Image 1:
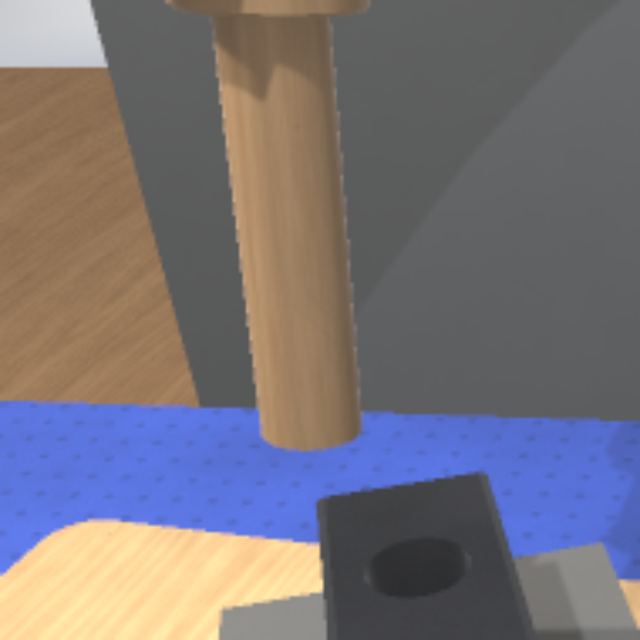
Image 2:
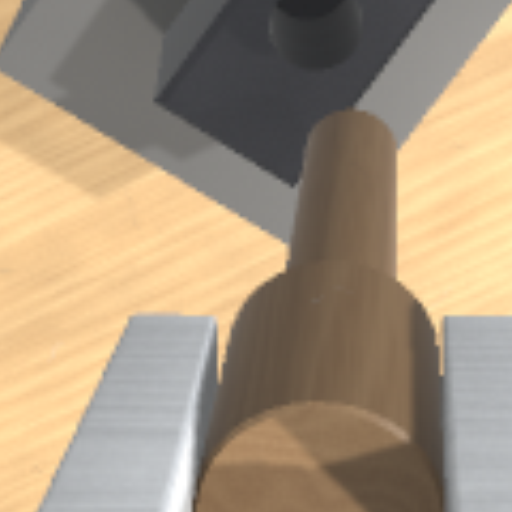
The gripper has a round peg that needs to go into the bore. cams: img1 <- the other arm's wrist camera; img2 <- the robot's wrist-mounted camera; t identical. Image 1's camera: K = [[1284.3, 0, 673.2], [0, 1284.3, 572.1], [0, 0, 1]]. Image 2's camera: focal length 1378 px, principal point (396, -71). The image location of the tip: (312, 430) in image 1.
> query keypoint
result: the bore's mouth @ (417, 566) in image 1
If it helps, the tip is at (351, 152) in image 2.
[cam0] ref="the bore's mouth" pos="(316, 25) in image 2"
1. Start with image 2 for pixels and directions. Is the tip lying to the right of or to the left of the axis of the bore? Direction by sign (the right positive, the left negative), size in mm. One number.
1.7

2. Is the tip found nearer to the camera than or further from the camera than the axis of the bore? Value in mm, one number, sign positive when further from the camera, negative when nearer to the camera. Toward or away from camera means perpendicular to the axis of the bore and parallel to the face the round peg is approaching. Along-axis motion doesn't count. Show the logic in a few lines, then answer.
Image 2: tip at (351, 152), bore at (316, 25)
Image 1: tip at (312, 430), bore at (417, 566)
Let g be the gap along the axis, d the offset away from image 2's camera, and s the offset to the right in image 2
s ≈ 1.7 mm
In image 2 it looks 18.9 mm out along the axis: 0.33 g + 0.94 d - 0.01 s = 18.9
In image 1 it looks 20.7 mm out along the axis: 0.83 g + 0.38 d - 0.4 s = 20.7
Solving: g = 19.7 mm, d = 13.2 mm
=> 13.2

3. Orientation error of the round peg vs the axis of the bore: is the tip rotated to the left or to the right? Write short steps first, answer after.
Tip at (351, 152)
50 mm back along its center line: (335, 337)
If it were straight, that would be at (388, 338)
The difference has a component of 52.6 px to the left
At about 9.08 px/mm, that's 52.6 / 9.08 = 5.8 mm
Its tail end leans asin(5.8 / 50) = 7° that way, so its tip points to the right
=> right

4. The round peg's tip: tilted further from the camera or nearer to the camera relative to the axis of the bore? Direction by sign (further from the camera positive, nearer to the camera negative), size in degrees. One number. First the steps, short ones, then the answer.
If it were straight, the round peg would be seen about 25° from end-on
It's seen about 24° from end-on
Its tail end leans 25 - 24 = 1° nearer to the camera, so its tip points further from the camera
=> 1
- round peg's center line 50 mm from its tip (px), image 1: (273, 36)
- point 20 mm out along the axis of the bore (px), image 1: (396, 443)
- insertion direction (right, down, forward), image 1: [0.03, 0.82, 0.58]
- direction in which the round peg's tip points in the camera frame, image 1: [-0.05, 0.86, 0.50]
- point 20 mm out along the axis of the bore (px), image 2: (324, 71)
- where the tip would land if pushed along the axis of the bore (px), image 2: (341, 101)
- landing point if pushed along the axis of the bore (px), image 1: (338, 549)

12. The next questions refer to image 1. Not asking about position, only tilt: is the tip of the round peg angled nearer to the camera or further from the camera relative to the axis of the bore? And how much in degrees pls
nearer, 4°

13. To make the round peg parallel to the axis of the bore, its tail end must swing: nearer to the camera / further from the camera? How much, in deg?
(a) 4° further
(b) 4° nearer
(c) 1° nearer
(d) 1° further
b
